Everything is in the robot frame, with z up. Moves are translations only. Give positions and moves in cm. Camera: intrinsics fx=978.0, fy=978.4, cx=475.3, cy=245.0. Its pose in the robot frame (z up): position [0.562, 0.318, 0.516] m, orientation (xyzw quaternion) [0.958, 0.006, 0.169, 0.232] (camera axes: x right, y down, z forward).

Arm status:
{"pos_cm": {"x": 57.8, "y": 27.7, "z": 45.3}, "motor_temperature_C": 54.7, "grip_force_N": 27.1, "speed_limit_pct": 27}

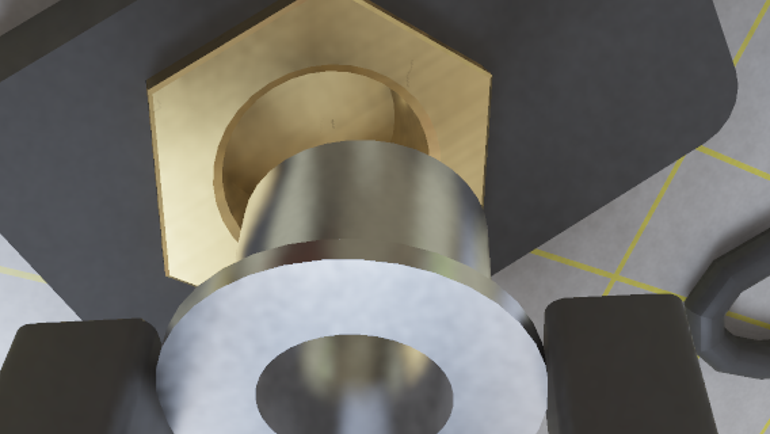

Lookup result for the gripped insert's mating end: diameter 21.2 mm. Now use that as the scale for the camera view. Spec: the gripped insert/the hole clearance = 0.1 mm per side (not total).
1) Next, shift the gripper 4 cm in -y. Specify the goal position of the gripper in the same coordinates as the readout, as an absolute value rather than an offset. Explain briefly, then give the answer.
Now at {"x": 57.8, "y": 27.7, "z": 45.3}
Move by {"x": 0.0, "y": -4.0, "z": 0.0}
x: 57.8 + 0.0 = 57.8
y: 27.7 - 4.0 = 23.7
z: 45.3 + 0.0 = 45.3
Answer: {"x": 57.8, "y": 23.7, "z": 45.3}
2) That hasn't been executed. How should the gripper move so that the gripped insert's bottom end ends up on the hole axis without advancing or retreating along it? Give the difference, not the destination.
{"x": 0.0, "y": -0.1, "z": 0.0}
